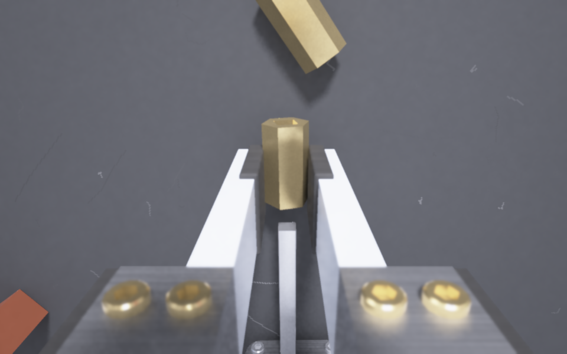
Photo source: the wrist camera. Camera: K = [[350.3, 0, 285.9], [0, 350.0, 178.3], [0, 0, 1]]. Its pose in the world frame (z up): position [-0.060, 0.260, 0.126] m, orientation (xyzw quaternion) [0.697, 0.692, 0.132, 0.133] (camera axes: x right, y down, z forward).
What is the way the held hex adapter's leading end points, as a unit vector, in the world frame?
[1.00, 0.01, -0.01]
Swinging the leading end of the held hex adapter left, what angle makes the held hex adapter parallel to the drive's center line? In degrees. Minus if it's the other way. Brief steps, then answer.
Leading end at (286, 200)
20 mm back along its center line: (285, 146)
If it were straight, that would be at (286, 146)
The difference has a component of 0.6 px left
At about 3.01 px/mm, that's 0.6 / 3.01 = 0.2 mm
Its rear end leans asin(0.2 / 20) = 1° that way, so its leading end points right
=> +1
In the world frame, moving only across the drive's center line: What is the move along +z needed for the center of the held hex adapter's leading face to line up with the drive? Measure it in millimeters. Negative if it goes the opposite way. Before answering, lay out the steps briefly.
Move right ≈ 0.0 mm, along [0.00, 1.00, 0.00]
Move to the far side ≈ -1.2 mm, along [0.00, 0.00, -1.00]
z: 0.0 × 0.0 + -1.2 × -1.0 = 1.2 mm
=> +1.2
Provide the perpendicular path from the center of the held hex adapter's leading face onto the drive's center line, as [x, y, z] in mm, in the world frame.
[0.0, 0.0, 1.2]
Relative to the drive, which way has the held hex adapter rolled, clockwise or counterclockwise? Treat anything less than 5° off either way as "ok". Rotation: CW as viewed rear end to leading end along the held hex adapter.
Counterclockwise
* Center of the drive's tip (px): (287, 226)
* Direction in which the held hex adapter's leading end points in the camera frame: [0.02, 0.93, 0.38]
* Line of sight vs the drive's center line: 61°
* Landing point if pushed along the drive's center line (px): (287, 224)
